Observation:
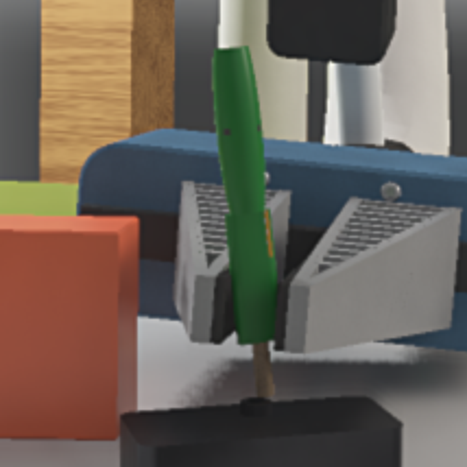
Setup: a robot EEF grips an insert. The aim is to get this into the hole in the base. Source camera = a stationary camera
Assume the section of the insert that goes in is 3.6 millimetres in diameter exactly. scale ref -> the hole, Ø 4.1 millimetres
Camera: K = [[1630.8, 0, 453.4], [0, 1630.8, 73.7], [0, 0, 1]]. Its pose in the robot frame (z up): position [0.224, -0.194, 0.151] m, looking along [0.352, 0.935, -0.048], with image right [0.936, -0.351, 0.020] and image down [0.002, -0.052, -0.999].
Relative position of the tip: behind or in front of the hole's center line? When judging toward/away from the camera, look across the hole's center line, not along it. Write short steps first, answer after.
Tip at [265, 395], hole at [256, 401]
Gap along the axis ≈ 0.3 mm
Pushed straight in, it lands at [265, 397]
Its miss has a component of 3.8 px away from the viewer
Scale that way ≈ 1.2 px/mm
Offset = 3.8 / 1.2 = 3.2 mm
Answer: behind

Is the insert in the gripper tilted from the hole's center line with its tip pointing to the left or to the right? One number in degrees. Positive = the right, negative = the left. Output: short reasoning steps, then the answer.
Tip at [265, 395]
50 mm back along its center line: [241, 156]
If it were straight, that would be at [269, 156]
The difference has a component of 27.2 px to the left
At about 4.88 px/mm, that's 27.2 / 4.88 = 5.6 mm
Its rear end leans asin(5.6 / 50) = 6° that way, so its tip points to the right
Answer: +6

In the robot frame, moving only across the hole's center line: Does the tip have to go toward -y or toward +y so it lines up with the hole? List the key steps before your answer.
Move to the right ≈ -1.9 mm, along [0.97, -0.24, 0.00]
Move away from the viewer ≈ -3.2 mm, along [0.24, 0.97, 0.00]
y: -1.9 × -0.24 + -3.2 × 0.97 = -2.6 mm
Answer: -y

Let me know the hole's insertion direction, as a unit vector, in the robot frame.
[0.00, 0.00, -1.00]

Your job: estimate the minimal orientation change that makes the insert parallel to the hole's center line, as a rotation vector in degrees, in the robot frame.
[3, 6, 0]

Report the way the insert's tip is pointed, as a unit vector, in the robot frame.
[0.10, -0.05, -0.99]
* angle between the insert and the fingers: 90 degrees
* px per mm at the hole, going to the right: 4.9
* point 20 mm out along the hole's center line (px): [257, 304]
